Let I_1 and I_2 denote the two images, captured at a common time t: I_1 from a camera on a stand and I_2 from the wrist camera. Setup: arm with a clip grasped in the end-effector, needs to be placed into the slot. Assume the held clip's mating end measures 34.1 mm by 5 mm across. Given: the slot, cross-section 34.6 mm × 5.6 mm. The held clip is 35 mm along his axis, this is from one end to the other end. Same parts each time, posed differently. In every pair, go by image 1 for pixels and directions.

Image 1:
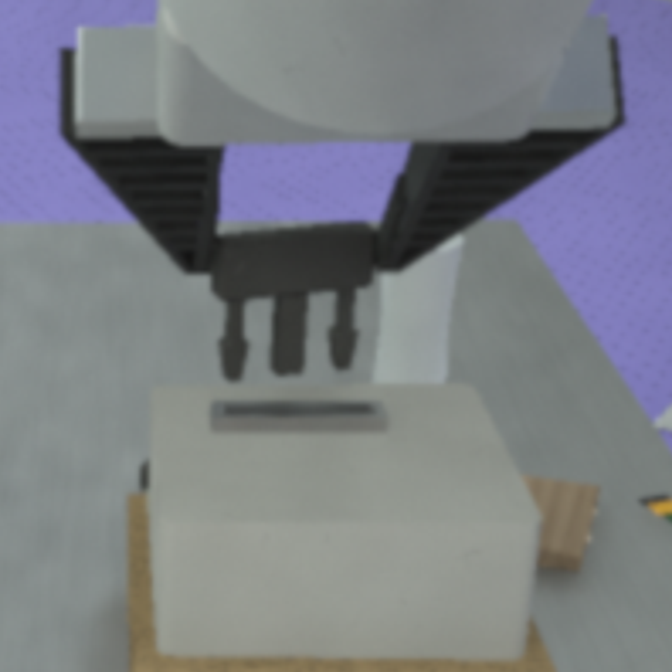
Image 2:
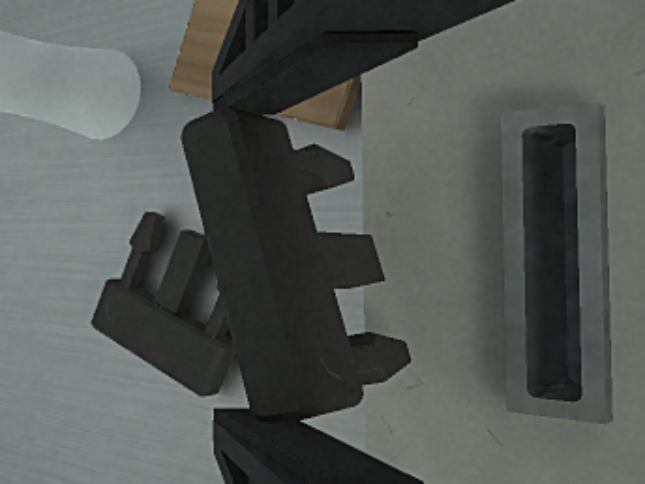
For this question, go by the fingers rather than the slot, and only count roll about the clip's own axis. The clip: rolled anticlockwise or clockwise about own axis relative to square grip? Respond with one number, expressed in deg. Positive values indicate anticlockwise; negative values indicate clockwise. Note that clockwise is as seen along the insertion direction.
+15
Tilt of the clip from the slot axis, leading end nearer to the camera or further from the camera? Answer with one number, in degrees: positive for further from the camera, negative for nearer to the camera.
0
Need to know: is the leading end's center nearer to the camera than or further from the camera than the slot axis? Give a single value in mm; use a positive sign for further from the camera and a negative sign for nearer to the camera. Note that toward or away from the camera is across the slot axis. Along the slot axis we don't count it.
+22
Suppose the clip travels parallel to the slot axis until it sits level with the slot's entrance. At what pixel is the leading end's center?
(286, 373)

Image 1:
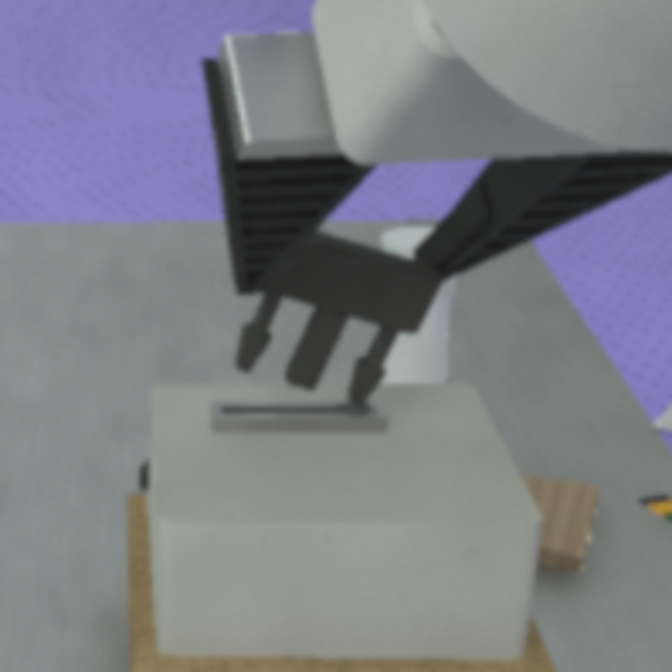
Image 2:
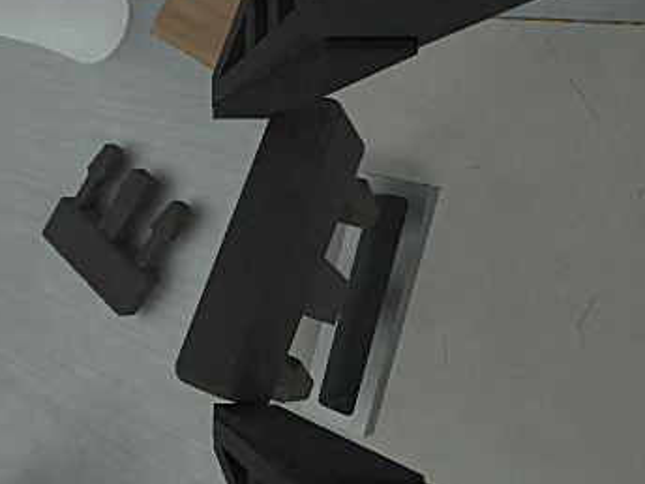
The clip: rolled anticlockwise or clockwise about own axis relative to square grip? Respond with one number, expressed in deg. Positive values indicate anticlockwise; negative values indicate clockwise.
-16
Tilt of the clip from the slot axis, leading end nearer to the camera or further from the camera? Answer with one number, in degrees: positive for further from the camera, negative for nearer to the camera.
+5
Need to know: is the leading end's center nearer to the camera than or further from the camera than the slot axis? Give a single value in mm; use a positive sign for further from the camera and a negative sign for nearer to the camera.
+3
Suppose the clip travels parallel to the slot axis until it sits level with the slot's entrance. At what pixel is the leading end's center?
(297, 404)

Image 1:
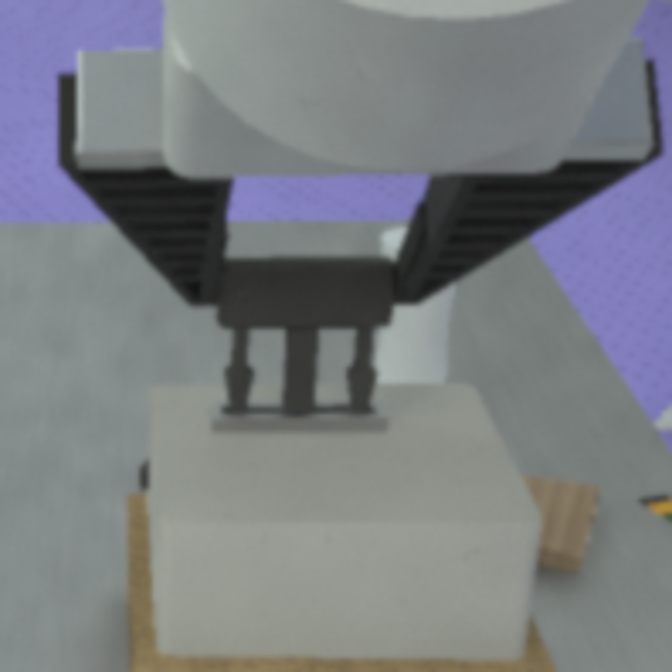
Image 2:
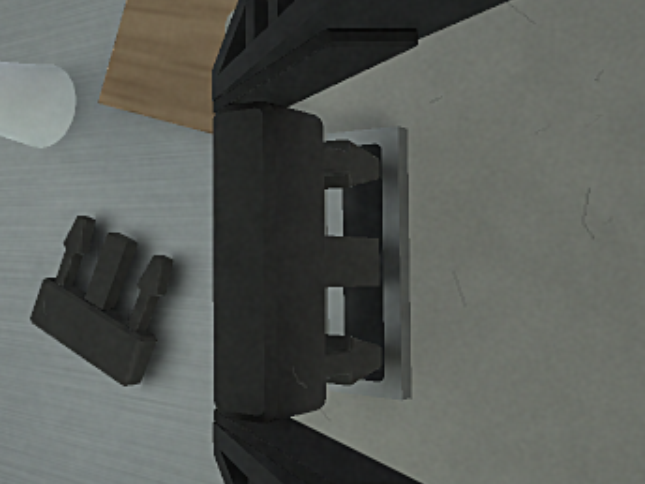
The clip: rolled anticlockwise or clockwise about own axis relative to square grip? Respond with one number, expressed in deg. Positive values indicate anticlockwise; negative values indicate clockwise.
0
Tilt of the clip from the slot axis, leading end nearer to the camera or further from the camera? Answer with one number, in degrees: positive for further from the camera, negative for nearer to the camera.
0
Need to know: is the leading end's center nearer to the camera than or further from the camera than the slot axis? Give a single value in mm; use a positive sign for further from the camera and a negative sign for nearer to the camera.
0
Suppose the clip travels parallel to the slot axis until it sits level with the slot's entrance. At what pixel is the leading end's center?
(297, 409)

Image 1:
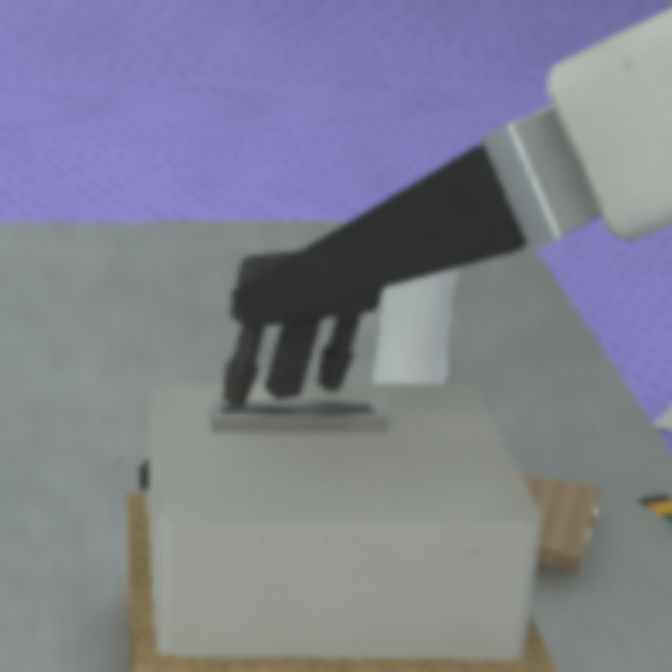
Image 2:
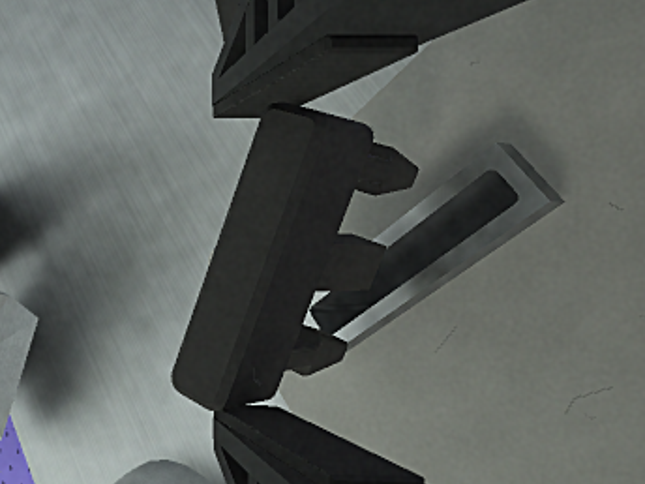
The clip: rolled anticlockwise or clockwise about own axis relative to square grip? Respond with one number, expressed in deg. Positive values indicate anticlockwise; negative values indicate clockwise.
-21
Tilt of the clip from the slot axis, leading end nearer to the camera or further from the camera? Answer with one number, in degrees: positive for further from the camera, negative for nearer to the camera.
+5
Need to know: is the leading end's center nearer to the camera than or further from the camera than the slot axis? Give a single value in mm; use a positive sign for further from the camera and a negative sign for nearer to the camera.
+2
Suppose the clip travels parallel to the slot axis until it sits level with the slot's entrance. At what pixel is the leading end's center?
(281, 405)

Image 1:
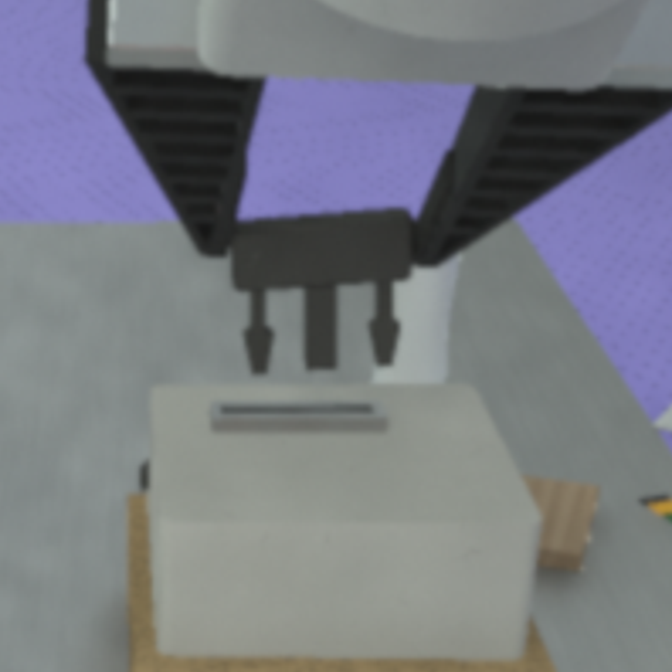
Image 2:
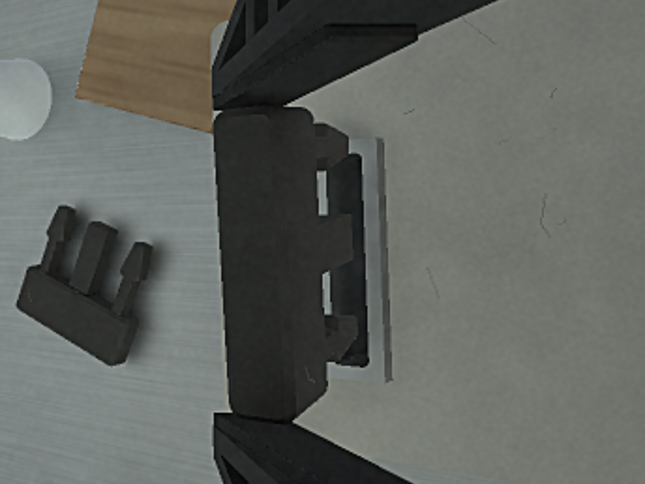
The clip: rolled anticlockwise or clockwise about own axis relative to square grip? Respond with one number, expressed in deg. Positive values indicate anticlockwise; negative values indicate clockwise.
0
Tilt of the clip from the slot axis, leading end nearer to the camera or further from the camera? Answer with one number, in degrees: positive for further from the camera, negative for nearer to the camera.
+5
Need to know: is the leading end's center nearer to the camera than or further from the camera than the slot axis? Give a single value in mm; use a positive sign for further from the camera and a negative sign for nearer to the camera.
-2
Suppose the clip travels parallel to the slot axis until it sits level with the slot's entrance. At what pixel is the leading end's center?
(317, 413)

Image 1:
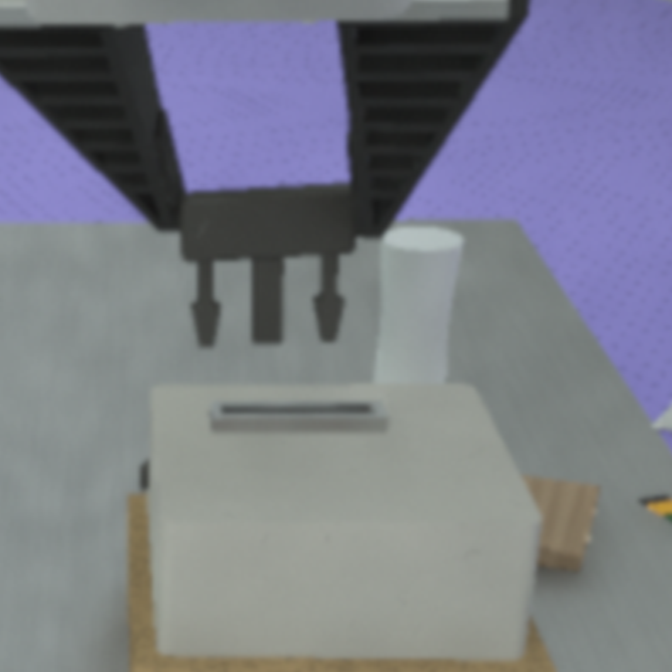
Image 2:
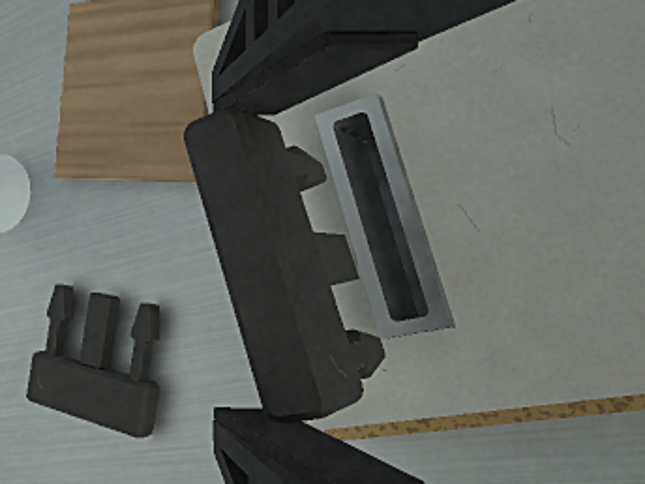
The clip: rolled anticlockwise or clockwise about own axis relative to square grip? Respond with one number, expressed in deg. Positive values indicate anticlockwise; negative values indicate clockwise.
+16
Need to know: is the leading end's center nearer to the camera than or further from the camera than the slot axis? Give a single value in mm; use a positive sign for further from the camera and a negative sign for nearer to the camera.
+4
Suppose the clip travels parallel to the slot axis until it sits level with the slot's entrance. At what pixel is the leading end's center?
(263, 402)
